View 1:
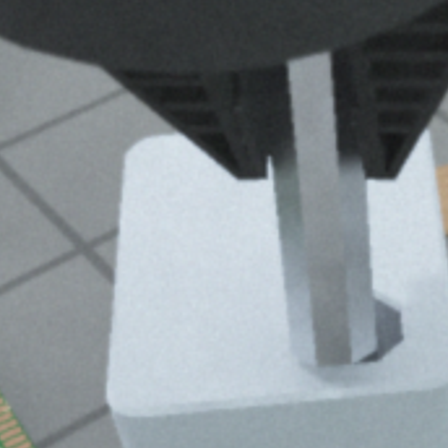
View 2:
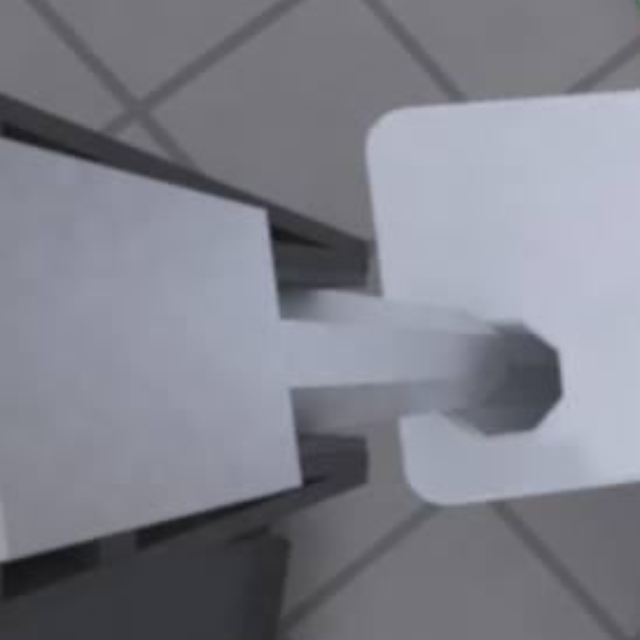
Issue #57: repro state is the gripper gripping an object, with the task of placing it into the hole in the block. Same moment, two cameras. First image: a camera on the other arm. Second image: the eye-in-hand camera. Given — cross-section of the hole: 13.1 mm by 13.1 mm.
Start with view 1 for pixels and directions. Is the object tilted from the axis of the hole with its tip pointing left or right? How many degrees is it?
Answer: Left, 3 deg
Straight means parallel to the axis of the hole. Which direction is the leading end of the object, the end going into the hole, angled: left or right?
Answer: left
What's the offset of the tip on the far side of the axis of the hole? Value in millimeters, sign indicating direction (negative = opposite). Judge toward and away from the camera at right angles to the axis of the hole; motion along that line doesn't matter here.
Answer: -4.2
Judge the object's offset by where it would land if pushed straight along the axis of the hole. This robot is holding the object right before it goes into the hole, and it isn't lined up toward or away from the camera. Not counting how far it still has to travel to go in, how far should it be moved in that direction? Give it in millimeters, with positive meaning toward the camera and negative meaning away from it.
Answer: -4.2 mm
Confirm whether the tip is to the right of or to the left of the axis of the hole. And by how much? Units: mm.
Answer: Left, 3.1 mm
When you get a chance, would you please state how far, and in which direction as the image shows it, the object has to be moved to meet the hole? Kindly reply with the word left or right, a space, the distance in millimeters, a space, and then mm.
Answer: right 3.1 mm
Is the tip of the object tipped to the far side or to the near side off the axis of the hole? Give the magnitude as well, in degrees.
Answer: Near side, 11 deg
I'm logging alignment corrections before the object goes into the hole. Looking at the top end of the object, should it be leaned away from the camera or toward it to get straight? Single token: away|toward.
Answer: toward
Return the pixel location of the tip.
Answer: (333, 341)
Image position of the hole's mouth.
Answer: (354, 326)
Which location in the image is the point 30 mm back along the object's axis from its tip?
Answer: (316, 136)
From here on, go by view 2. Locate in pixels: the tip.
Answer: (449, 360)
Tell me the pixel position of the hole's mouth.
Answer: (500, 379)
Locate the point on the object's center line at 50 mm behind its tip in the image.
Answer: (84, 362)
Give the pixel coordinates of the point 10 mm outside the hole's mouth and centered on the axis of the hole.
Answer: (445, 380)
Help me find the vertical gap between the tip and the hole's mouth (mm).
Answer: 1.7 mm
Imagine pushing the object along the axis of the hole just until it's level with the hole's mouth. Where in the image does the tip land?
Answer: (458, 360)
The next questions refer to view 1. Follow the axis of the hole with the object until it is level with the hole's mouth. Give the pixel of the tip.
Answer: (335, 350)
